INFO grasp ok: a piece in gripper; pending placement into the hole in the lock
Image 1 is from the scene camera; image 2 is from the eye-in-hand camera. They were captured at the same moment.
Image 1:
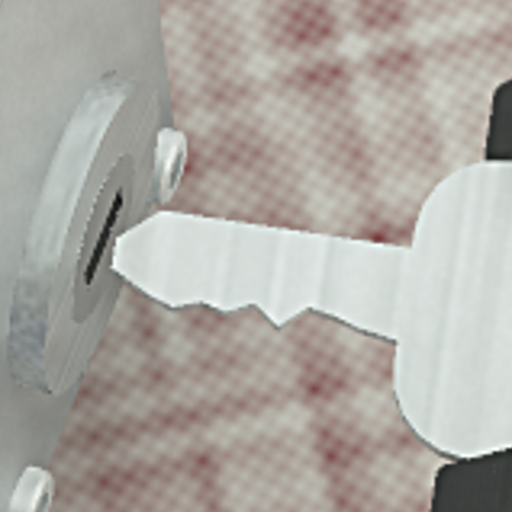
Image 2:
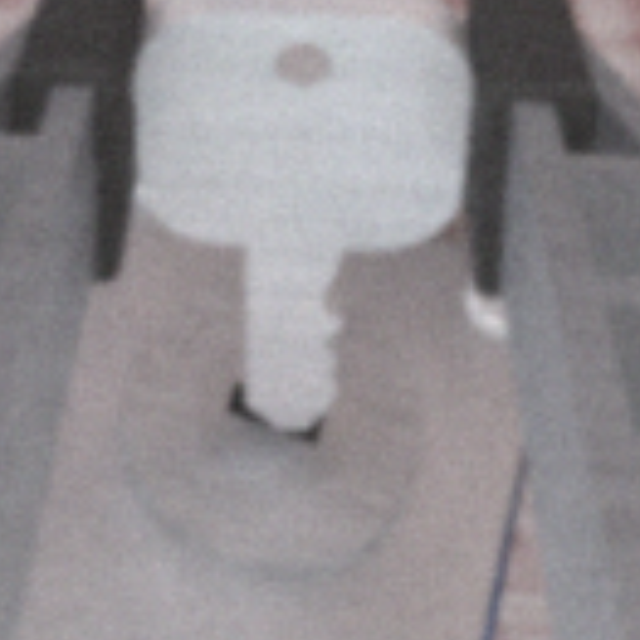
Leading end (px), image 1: (115, 255)
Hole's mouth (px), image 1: (103, 238)
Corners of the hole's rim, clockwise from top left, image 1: (119, 186), (122, 203), (86, 290), (83, 274)
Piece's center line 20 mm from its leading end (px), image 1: (377, 295)
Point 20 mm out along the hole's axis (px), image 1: (353, 311)
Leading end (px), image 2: (292, 414)
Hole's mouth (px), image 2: (275, 412)
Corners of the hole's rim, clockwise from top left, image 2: (236, 380), (326, 414), (316, 445), (225, 411)
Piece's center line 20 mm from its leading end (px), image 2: (297, 247)
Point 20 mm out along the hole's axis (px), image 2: (319, 272)
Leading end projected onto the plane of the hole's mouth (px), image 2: (289, 424)
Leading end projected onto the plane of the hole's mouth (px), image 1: (96, 250)
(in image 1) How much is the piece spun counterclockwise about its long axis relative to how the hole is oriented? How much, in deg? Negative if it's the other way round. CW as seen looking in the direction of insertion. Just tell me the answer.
14.3
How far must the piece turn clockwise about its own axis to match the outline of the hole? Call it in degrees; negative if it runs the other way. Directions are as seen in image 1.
14.3
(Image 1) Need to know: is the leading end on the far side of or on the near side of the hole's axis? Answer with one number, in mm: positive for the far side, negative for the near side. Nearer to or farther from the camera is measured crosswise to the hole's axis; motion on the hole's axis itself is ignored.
-1
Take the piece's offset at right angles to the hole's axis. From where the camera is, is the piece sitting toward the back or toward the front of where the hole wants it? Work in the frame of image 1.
front
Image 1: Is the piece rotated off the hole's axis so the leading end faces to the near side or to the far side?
Near side
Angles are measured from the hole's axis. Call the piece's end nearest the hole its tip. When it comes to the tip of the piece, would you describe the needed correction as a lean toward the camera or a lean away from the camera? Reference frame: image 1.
Away
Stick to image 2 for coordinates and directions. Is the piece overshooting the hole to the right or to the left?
right
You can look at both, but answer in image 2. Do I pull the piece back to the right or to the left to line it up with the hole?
left
